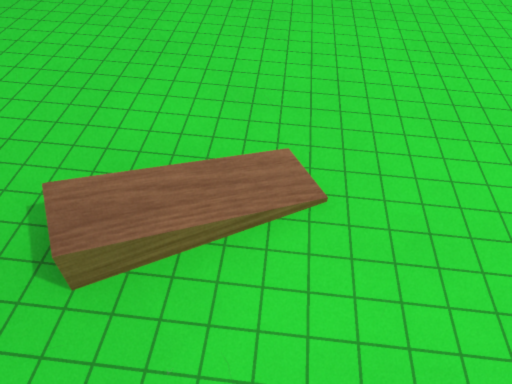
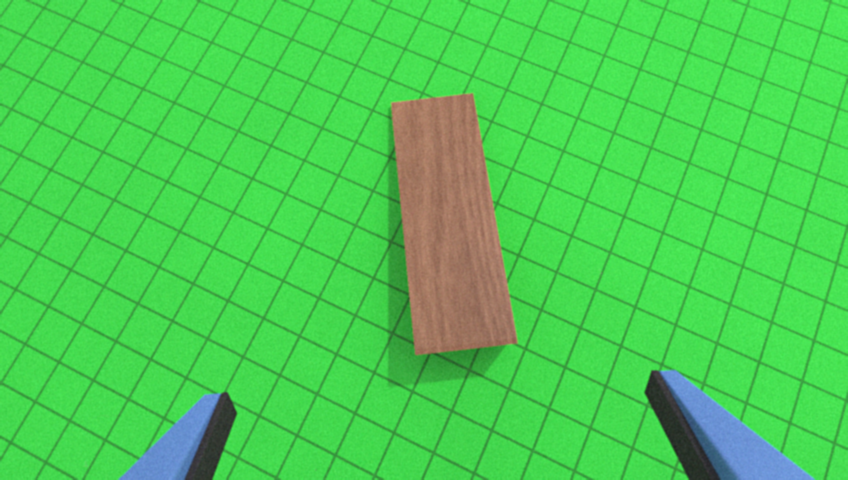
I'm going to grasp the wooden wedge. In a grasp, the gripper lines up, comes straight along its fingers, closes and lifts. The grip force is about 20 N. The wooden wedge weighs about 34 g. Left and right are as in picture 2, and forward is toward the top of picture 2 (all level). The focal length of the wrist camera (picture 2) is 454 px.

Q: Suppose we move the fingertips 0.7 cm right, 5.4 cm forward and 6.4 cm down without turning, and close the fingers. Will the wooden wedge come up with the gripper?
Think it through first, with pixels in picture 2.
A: Open fingertips: (327, 245) and (582, 231)
Their height above the table: 1.0 cm
Way in: clear.
The fingers overlap it by 1.5 cm from their tips.
Width at the pads: 3.8 cm
Once gripped, the pads press on it head-on.
Weight: about 34 g
Center of mass: (451, 245)
The pads can hold that.
Answer: Yes.

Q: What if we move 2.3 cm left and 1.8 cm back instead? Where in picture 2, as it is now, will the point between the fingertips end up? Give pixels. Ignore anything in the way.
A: (347, 464)

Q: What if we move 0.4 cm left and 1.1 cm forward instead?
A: (422, 348)

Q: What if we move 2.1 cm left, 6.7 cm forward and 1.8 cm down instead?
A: (372, 171)
